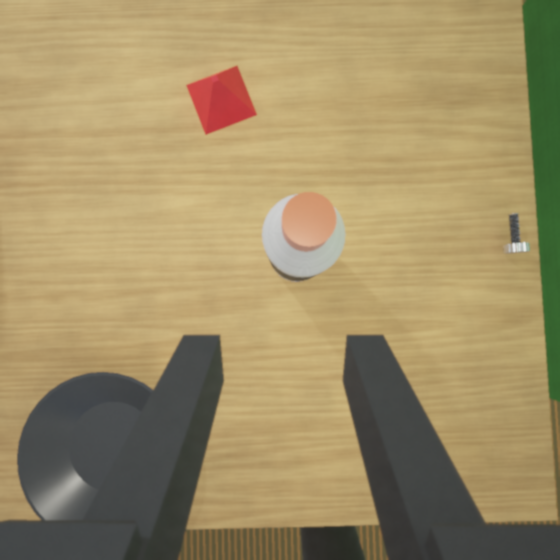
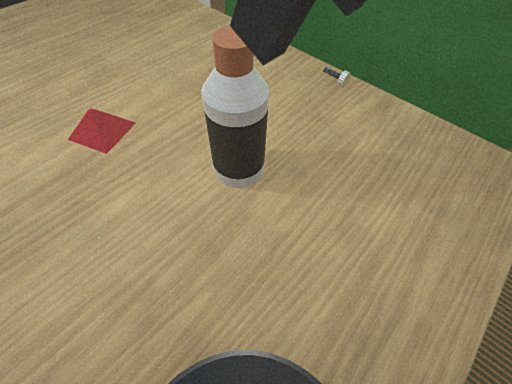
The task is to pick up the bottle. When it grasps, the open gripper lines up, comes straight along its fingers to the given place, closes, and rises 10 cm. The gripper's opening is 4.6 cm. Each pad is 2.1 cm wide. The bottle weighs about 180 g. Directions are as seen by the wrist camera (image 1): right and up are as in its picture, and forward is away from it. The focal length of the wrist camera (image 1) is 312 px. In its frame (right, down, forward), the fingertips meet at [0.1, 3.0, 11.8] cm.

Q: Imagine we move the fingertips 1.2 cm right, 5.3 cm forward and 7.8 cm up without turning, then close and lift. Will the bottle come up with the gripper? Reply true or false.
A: true

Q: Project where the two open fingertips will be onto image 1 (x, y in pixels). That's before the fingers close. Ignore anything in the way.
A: [262, 191] and [346, 191]

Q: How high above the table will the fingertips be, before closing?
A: 12.7 cm

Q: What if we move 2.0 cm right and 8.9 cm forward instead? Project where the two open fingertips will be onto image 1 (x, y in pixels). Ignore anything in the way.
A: [277, 324] and [346, 324]

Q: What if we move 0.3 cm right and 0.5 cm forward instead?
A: [233, 355] and [350, 355]

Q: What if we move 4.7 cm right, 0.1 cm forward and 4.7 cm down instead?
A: [345, 479] and [467, 480]

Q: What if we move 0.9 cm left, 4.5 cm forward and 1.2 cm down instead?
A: [220, 359] and [308, 360]

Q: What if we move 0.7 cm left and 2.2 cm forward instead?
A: [215, 346] and [318, 346]

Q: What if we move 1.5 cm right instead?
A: [261, 358] and [383, 358]

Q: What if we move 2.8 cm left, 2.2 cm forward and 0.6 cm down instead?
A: [167, 360] and [270, 360]
